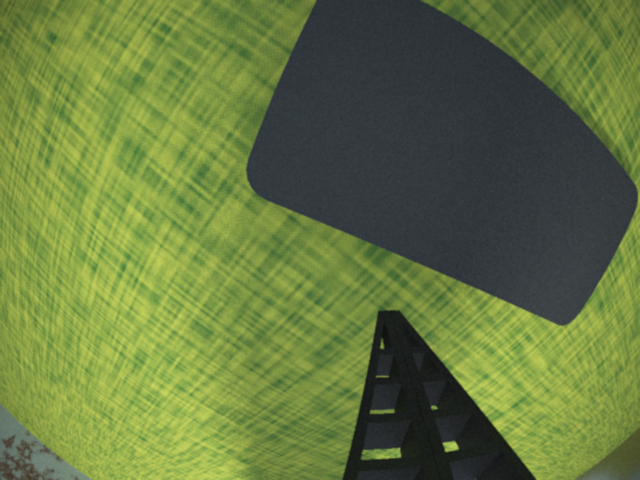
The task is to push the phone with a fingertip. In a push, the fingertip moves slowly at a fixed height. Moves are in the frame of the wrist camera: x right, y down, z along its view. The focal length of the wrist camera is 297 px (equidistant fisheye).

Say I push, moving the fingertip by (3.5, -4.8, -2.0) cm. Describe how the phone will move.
It slides along with almost no turn.

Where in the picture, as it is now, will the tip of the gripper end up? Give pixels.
(499, 184)
